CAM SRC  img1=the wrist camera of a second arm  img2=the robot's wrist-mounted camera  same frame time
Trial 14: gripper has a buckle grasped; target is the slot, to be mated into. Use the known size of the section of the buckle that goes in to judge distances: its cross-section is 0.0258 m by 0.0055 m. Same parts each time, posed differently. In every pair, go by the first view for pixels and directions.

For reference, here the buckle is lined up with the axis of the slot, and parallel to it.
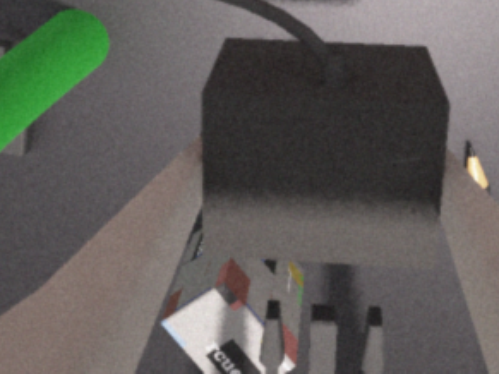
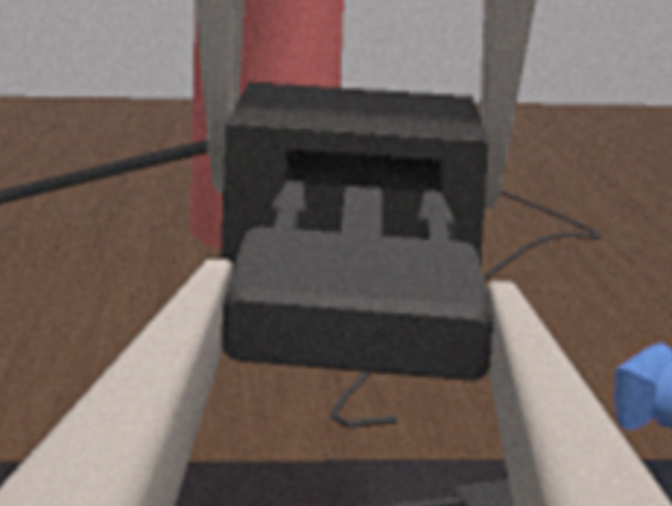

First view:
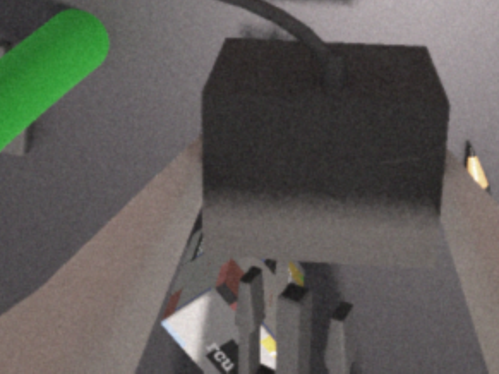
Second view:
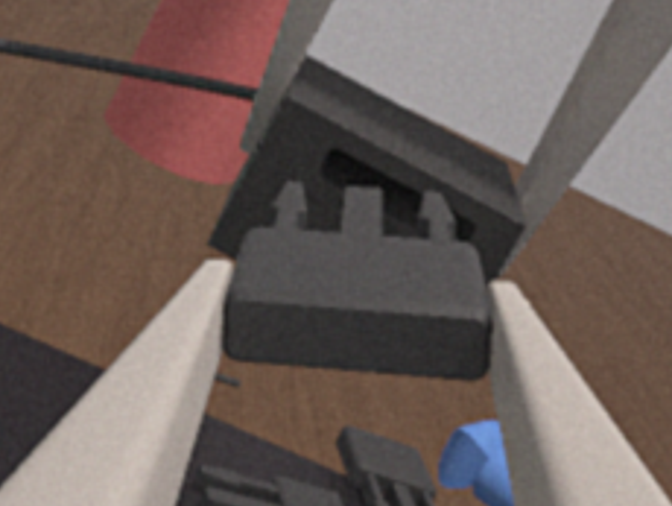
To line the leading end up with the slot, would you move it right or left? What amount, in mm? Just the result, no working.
Right, 6 mm

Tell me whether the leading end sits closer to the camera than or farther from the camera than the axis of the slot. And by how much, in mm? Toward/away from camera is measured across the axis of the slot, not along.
Closer, 1 mm

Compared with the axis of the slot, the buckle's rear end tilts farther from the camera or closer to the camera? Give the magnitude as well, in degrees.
Closer, 1°

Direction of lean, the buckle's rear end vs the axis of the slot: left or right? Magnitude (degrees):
0°
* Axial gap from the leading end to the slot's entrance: 12 mm

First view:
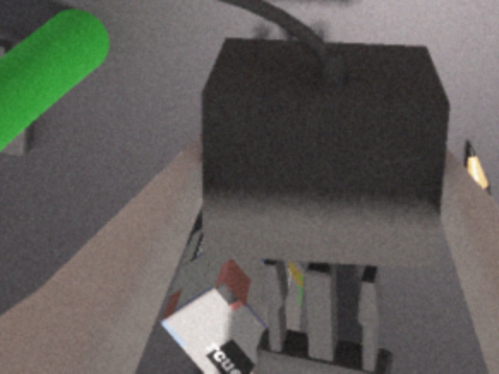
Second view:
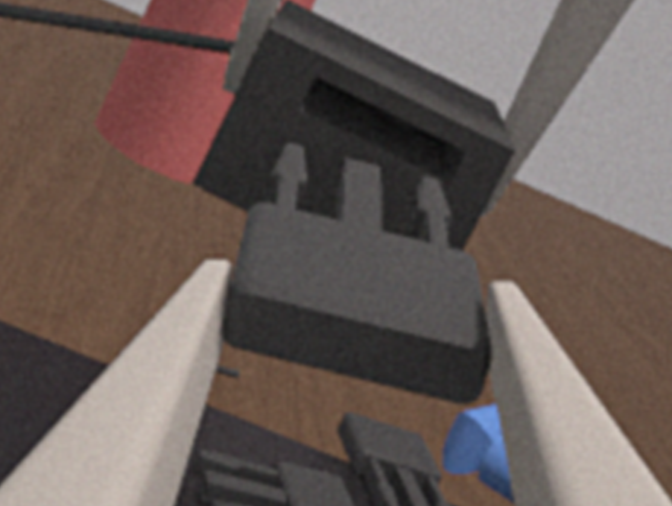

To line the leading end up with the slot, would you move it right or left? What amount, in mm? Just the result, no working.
Right, 1 mm

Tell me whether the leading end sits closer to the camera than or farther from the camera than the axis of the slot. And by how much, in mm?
Farther, 6 mm

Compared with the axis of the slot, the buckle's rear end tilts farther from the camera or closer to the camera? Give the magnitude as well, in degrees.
Farther, 6°

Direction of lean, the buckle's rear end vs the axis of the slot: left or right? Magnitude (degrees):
Right, 4°
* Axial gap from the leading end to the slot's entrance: 10 mm

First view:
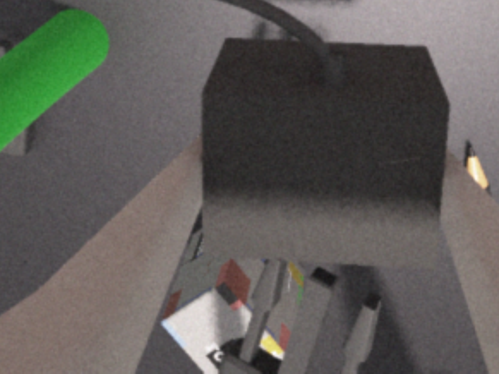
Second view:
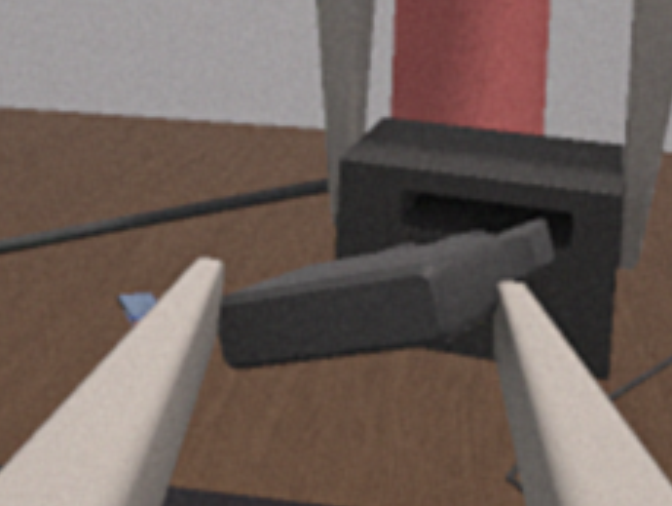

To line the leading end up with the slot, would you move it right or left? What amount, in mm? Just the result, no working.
0 mm

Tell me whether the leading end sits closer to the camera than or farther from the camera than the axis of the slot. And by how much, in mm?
Farther, 2 mm

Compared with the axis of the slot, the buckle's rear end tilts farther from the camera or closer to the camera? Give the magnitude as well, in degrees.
Closer, 7°

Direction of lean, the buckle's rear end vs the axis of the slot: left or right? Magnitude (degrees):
Left, 14°
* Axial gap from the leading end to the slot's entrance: 10 mm

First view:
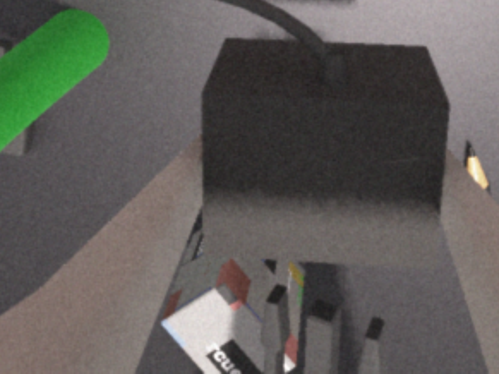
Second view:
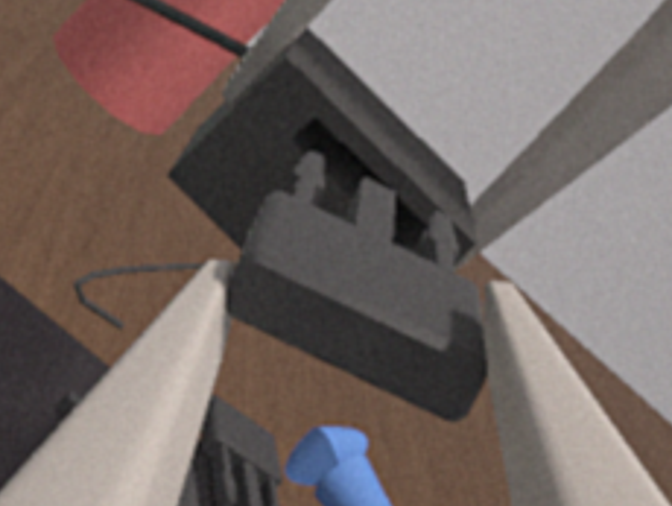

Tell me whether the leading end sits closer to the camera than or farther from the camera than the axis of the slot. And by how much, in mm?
Closer, 3 mm

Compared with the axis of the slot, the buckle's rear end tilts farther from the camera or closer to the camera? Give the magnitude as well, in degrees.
Farther, 2°

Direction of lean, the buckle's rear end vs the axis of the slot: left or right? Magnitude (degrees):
0°
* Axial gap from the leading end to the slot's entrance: 14 mm

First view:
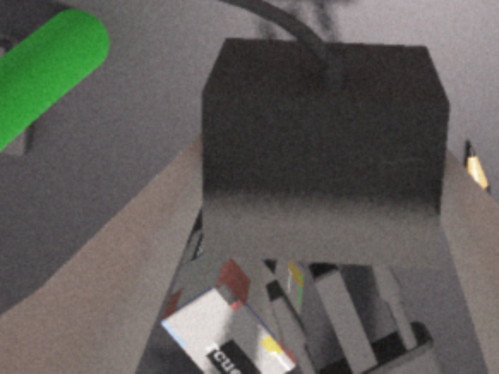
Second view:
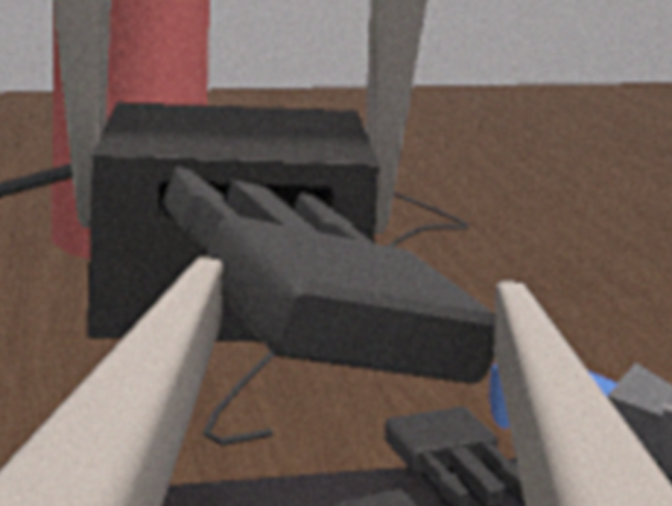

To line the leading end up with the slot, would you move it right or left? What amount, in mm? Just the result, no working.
Right, 1 mm

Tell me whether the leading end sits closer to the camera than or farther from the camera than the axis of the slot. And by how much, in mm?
Closer, 2 mm

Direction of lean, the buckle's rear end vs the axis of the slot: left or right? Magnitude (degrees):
Right, 22°
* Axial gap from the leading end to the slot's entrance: 5 mm
